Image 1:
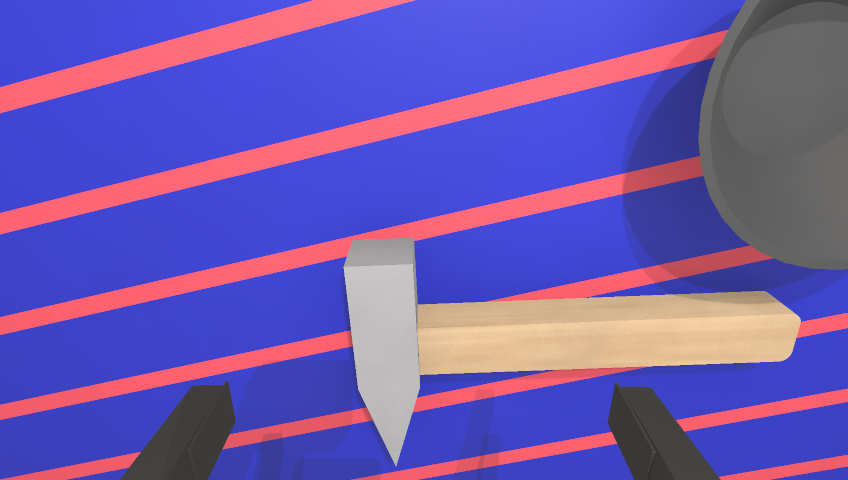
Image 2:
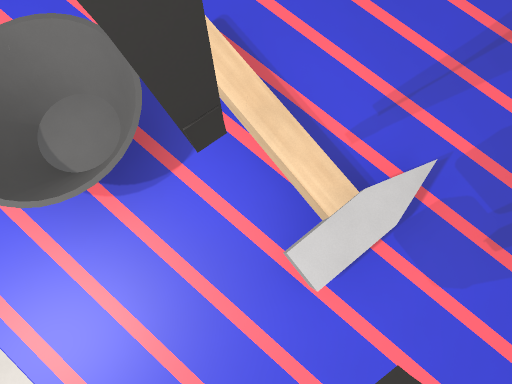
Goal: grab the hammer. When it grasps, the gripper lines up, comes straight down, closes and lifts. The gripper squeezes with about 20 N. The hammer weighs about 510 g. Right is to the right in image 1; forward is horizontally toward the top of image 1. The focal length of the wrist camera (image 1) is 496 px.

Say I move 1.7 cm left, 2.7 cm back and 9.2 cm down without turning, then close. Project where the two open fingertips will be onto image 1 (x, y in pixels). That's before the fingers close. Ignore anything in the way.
(278, 302) and (484, 303)

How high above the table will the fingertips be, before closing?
1.7 cm

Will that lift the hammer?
Yes.

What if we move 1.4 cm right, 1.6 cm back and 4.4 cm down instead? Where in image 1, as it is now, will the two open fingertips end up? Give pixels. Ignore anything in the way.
(330, 349) and (599, 350)

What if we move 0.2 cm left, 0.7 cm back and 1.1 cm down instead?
(243, 394) and (584, 395)

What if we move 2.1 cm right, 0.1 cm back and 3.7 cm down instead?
(348, 317) and (639, 318)

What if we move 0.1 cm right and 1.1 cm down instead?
(251, 370) and (597, 371)

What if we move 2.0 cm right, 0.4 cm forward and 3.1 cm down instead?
(338, 314) and (645, 315)

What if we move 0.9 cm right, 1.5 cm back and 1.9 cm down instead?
(298, 398) and (612, 399)

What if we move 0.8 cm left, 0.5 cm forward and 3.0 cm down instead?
(240, 313) and (548, 314)
